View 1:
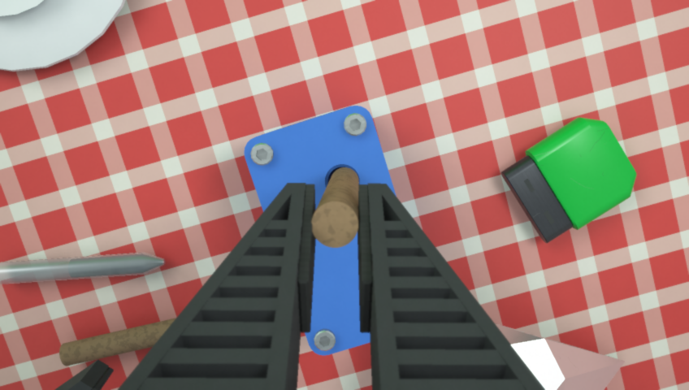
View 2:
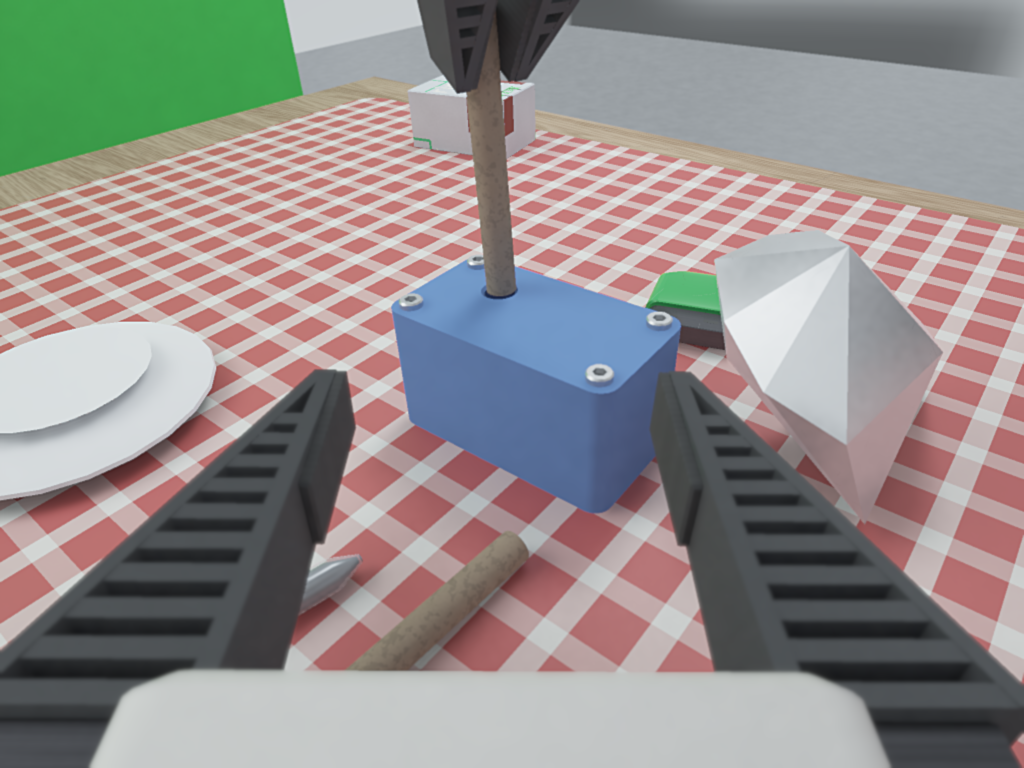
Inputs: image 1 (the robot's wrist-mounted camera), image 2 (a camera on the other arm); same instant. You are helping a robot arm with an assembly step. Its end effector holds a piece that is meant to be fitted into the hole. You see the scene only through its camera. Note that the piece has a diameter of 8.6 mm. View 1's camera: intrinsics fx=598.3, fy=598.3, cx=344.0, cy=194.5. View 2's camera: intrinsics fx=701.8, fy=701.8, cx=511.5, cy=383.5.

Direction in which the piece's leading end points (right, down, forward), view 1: [0.03, -0.13, 0.99]
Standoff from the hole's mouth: 0.3 mm
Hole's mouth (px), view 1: (342, 181)
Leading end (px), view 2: (501, 288)
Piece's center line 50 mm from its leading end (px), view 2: (485, 108)
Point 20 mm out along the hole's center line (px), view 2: (495, 224)
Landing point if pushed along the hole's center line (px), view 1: (344, 181)
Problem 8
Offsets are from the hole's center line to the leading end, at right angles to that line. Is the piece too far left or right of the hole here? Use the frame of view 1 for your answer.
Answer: right
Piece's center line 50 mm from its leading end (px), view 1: (339, 205)
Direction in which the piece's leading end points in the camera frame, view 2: [0.07, 0.80, 0.60]
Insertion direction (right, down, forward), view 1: [0.00, -0.15, 0.99]
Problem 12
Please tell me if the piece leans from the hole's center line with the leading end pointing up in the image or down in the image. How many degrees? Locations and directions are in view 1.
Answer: Down, 0.9 degrees
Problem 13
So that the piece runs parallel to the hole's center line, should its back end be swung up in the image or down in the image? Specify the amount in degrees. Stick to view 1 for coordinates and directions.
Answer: Down, 0.9 degrees
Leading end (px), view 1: (344, 181)
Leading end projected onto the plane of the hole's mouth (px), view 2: (501, 289)
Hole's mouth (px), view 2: (499, 290)
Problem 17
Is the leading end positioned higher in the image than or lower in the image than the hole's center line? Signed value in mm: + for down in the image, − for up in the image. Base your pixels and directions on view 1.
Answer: -0.1
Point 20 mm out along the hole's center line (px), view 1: (342, 190)
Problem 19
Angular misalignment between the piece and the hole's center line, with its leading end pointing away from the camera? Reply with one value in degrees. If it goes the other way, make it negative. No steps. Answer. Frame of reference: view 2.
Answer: 0.1
